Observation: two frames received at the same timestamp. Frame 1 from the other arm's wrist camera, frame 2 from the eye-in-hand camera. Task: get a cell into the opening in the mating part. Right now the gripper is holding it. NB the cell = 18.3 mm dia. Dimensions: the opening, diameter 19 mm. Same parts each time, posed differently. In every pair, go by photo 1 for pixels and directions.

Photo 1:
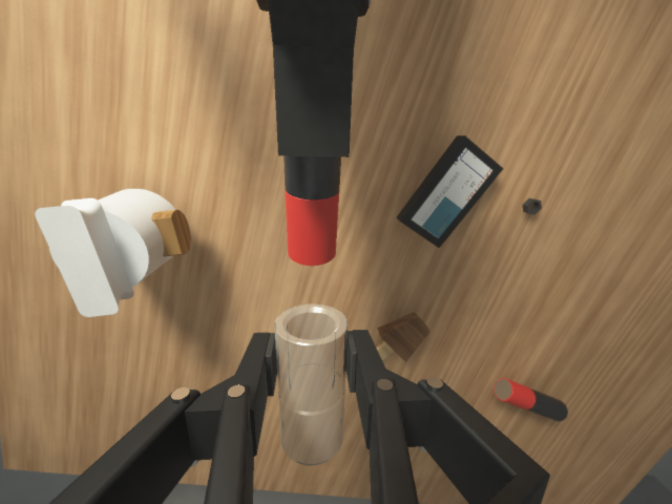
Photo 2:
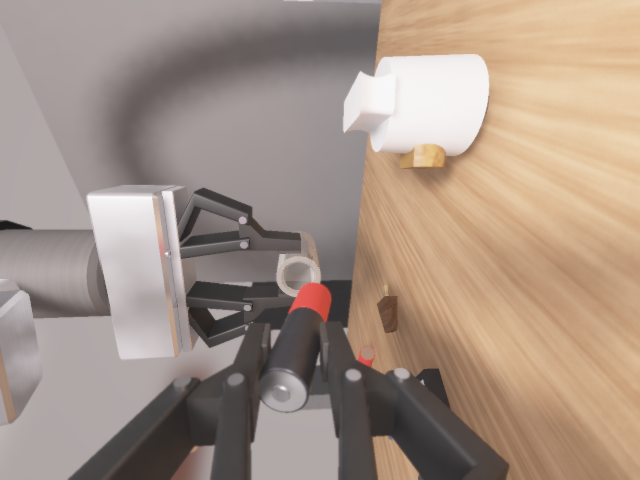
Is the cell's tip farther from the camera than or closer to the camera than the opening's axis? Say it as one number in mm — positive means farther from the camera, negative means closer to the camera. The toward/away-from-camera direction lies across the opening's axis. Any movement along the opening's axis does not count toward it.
8.3
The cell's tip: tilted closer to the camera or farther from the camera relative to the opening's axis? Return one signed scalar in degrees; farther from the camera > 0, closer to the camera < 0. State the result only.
13
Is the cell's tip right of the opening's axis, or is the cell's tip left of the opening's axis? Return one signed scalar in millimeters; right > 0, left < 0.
0.4
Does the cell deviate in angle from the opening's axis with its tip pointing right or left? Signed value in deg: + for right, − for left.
-1

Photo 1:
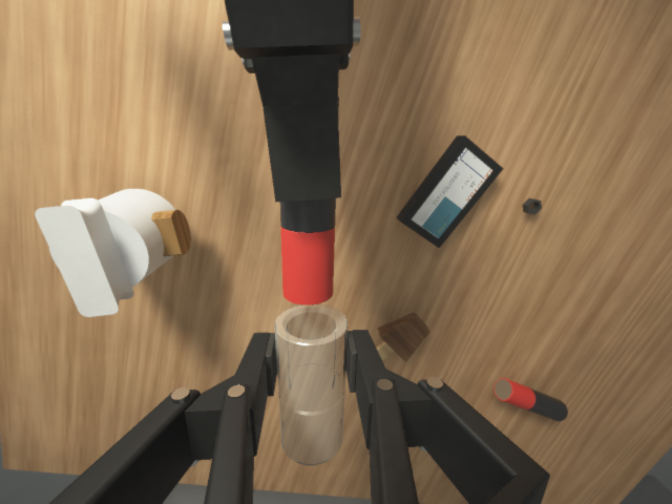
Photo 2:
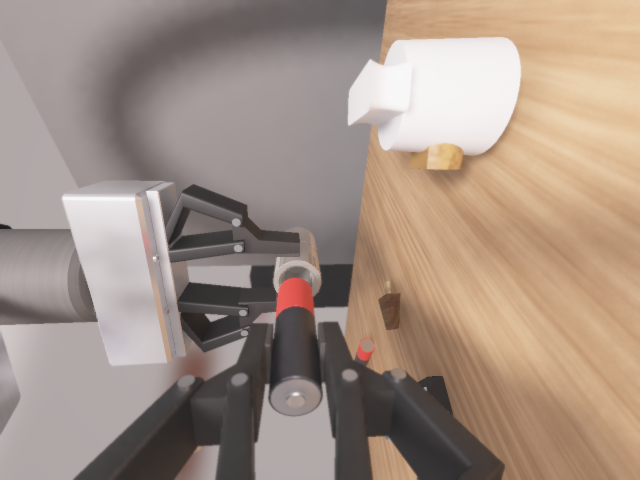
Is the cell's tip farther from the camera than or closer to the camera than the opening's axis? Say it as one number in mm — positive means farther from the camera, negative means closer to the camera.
-1.3
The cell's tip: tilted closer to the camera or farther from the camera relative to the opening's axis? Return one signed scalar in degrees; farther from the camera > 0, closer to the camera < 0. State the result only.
0
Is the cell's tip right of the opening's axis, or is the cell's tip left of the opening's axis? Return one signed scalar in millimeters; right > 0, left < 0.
-1.2
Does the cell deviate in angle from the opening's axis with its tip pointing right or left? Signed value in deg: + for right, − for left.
-1

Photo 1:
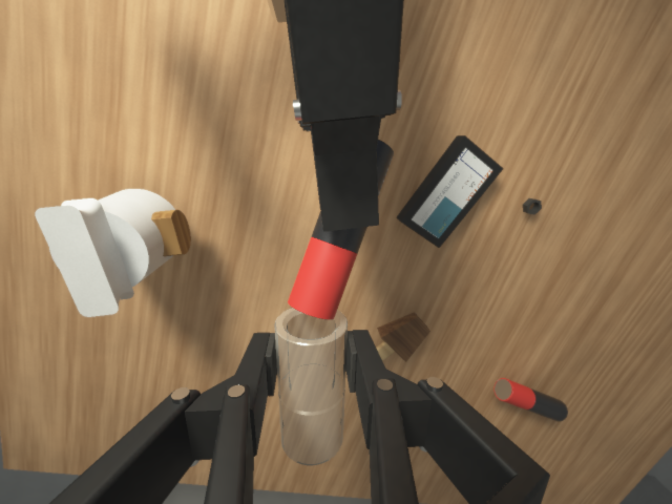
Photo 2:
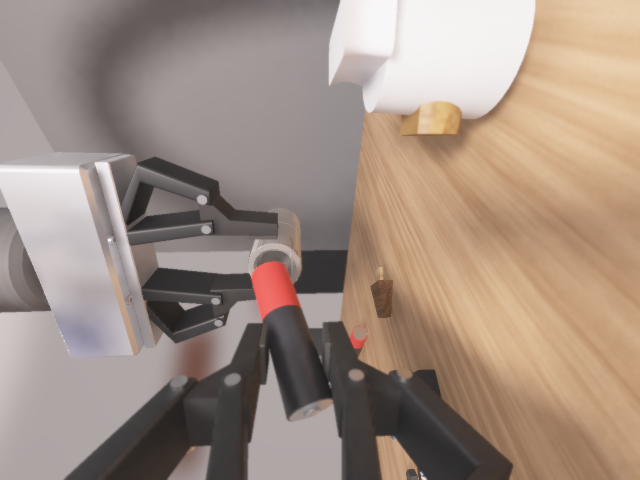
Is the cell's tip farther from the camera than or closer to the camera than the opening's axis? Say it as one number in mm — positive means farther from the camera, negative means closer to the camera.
-2.2
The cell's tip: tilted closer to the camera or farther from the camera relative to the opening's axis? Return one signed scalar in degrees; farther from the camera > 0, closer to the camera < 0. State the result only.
-18
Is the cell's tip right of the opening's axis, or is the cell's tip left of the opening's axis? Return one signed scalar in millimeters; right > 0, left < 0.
-0.3
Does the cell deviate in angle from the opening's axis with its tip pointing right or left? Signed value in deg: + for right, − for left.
-20

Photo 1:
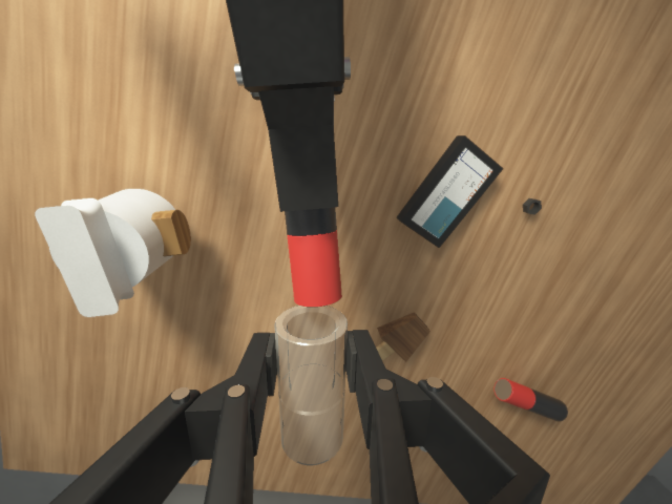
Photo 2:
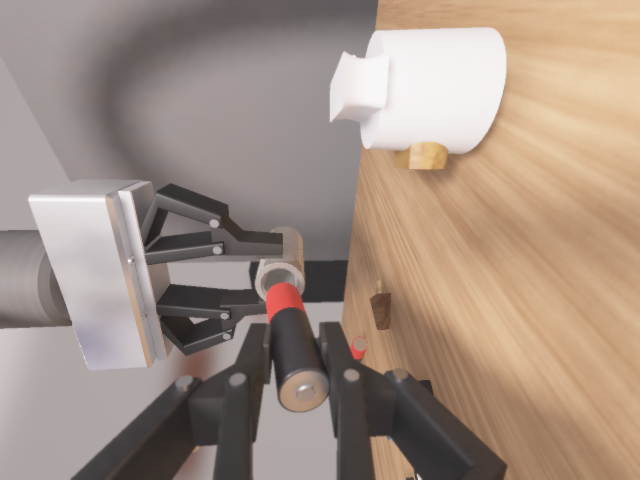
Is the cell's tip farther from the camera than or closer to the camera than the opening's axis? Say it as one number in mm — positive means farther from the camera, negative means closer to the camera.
1.9
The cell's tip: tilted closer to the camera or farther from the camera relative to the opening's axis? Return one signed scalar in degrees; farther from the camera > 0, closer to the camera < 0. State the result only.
-9
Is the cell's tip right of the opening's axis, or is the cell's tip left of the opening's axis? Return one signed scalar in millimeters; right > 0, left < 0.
2.6
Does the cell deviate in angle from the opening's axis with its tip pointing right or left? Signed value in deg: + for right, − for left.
5

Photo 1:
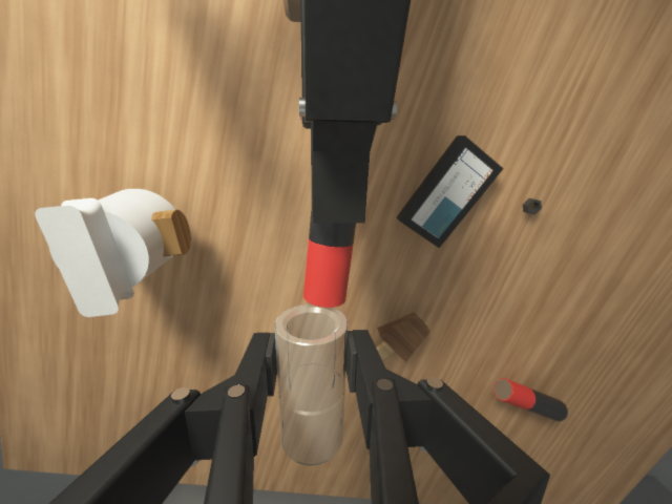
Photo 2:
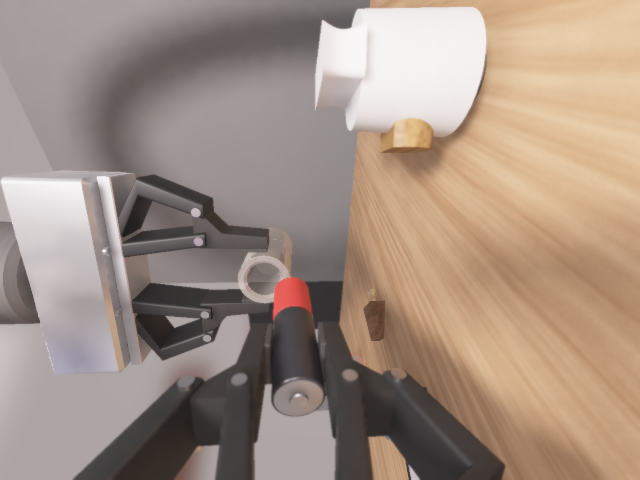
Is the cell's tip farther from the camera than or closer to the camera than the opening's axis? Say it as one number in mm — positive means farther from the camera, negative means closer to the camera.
14.7
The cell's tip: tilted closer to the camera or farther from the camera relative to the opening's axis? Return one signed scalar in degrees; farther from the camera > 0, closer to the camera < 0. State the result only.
-3
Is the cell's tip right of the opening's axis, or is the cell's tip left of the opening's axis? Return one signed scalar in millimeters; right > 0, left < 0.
5.2
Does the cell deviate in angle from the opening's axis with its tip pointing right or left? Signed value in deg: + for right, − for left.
-6
